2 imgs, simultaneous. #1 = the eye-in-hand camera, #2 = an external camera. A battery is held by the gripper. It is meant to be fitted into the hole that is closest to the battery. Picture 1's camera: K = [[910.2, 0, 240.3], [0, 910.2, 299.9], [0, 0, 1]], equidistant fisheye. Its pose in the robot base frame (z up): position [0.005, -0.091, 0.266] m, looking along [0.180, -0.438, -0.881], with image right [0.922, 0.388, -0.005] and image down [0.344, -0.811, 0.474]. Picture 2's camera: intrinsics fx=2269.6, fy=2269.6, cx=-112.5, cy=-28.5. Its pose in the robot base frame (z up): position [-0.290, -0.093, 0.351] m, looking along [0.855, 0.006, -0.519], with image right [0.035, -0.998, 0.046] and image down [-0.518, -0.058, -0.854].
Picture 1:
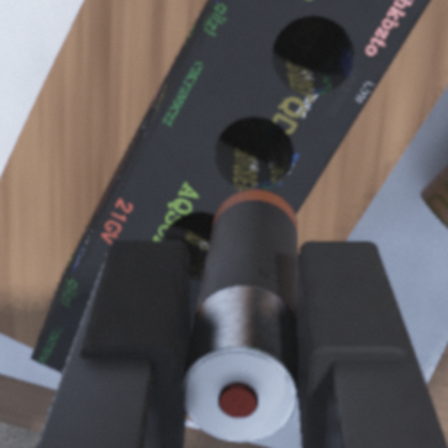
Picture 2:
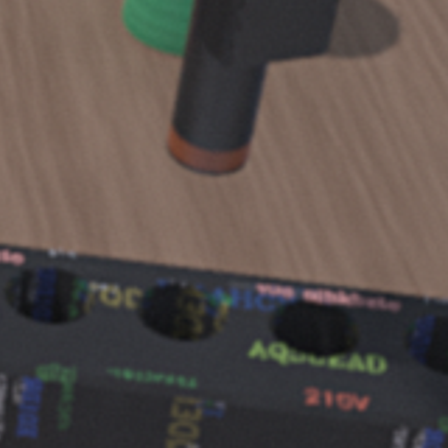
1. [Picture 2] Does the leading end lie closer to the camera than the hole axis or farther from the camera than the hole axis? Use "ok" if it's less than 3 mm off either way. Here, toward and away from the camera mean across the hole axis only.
ok
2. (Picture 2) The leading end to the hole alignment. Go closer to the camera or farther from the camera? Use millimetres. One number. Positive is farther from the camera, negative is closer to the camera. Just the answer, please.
0
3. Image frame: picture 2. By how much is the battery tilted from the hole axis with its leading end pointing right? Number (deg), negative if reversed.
-2
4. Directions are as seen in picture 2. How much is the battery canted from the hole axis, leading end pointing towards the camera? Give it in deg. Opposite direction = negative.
-2
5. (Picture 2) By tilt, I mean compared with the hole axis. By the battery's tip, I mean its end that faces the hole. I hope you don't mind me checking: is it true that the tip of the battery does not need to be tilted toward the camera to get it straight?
No
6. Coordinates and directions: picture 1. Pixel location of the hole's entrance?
(254, 154)
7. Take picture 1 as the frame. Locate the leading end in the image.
(256, 226)
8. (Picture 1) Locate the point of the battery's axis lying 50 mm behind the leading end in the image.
(238, 397)
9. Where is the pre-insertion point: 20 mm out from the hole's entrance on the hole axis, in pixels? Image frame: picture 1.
(255, 189)
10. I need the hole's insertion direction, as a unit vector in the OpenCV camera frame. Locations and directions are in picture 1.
[0.00, -0.47, 0.88]
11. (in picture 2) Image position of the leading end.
(207, 151)
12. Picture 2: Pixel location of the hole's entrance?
(181, 311)
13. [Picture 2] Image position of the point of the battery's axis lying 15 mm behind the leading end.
(221, 81)
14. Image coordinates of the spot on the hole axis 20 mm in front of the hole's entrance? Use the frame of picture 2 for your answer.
(194, 223)
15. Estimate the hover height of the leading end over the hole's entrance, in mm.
35 mm
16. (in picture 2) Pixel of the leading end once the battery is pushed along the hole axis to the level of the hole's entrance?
(183, 311)
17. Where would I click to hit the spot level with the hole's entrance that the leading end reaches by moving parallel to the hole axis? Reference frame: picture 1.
(254, 157)
